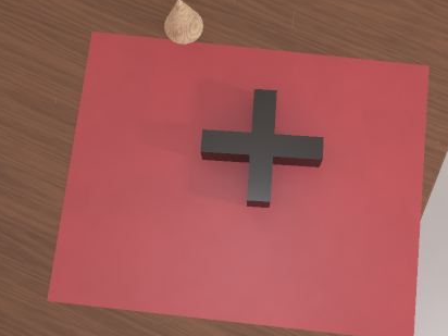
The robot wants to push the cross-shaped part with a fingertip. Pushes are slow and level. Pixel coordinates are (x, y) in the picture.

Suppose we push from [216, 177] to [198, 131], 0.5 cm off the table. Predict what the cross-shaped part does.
It slides, and turns clockwise by about 30° (seen from above).

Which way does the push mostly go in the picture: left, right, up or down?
up
